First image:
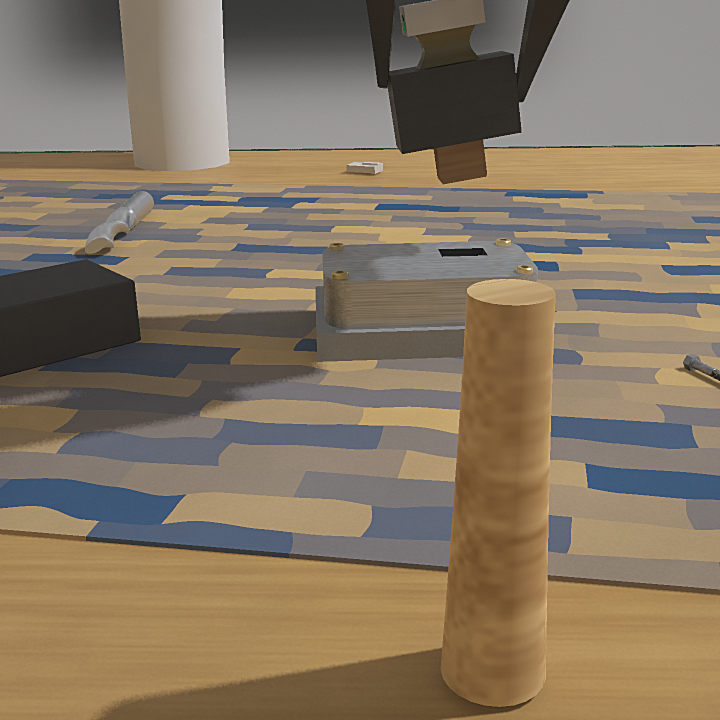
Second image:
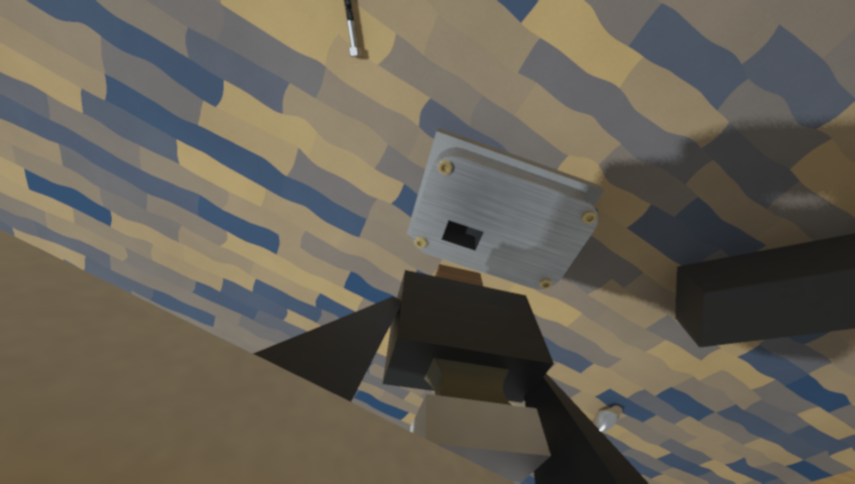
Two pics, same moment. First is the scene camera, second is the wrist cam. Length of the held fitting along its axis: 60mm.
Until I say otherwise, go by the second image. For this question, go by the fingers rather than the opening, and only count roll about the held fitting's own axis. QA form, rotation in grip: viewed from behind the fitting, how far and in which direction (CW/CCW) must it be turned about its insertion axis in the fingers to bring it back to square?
7.6° CW
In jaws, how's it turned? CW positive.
-7.6°
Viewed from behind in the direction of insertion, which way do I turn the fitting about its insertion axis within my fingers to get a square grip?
Clockwise
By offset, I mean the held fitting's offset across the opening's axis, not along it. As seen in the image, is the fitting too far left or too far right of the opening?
Too far left
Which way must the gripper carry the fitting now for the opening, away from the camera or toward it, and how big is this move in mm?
Toward the camera, 4.5 mm.
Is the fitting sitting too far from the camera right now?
Yes
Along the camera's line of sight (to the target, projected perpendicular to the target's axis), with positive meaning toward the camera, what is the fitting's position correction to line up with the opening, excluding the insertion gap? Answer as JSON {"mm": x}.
{"mm": 4.5}
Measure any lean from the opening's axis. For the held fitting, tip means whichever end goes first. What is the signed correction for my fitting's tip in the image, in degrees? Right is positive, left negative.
8.3°
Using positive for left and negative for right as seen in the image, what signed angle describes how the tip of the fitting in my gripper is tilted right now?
8.3°
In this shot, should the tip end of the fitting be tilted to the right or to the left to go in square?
It should be tilted to the right.
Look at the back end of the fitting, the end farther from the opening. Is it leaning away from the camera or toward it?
Away
